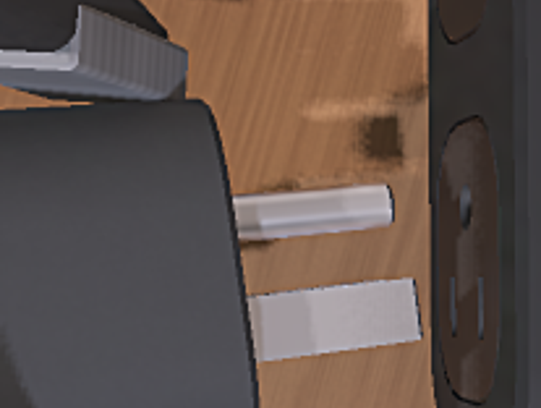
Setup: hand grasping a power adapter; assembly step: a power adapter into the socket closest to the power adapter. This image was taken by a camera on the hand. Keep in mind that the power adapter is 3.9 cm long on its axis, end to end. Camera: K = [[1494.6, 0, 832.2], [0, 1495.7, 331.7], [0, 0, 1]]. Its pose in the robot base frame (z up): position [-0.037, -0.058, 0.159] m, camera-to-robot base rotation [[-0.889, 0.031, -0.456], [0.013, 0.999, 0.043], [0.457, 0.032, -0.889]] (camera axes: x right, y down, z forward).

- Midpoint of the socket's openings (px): (466, 261)
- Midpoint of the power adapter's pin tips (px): (398, 259)
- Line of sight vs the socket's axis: 77°
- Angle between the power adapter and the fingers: 61°
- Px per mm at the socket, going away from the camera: 2.2
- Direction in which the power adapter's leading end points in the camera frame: [0.87, -0.14, 0.47]
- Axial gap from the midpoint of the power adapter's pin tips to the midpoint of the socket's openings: 8.2 mm
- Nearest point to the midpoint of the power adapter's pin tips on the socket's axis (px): (390, 260)
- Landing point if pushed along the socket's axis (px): (476, 259)
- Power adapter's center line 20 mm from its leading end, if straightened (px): (191, 258)

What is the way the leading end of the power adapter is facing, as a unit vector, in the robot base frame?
[-0.99, -0.10, -0.02]

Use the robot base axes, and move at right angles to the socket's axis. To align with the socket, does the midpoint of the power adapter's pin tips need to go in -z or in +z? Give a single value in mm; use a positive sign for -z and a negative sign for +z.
+4.4

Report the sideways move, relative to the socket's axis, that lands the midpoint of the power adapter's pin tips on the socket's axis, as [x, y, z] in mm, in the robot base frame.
[0.0, 0.1, -4.4]

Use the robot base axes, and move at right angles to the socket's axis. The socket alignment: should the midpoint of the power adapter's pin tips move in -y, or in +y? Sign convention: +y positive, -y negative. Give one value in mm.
+0.1

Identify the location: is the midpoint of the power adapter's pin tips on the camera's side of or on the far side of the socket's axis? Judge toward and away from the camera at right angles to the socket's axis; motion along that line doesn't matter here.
Camera's side

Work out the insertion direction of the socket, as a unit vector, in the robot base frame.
[-1.00, 0.01, 0.00]

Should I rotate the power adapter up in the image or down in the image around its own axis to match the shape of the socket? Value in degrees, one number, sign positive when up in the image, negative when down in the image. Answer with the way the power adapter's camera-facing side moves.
-1

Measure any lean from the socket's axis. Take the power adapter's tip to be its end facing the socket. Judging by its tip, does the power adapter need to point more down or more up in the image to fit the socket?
down

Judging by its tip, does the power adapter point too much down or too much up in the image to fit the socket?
up
